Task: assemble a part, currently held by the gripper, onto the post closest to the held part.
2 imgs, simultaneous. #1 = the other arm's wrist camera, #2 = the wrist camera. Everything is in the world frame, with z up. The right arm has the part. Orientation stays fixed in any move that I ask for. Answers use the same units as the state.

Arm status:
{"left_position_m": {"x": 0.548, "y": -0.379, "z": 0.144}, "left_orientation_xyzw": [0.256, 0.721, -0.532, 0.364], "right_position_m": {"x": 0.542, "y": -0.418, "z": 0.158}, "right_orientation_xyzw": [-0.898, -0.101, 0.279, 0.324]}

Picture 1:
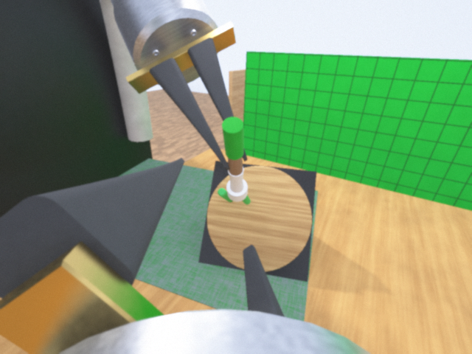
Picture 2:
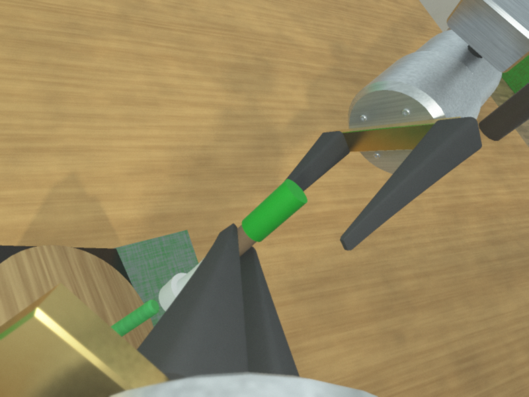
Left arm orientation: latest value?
[0.256, 0.721, -0.532, 0.364]

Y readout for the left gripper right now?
-0.379
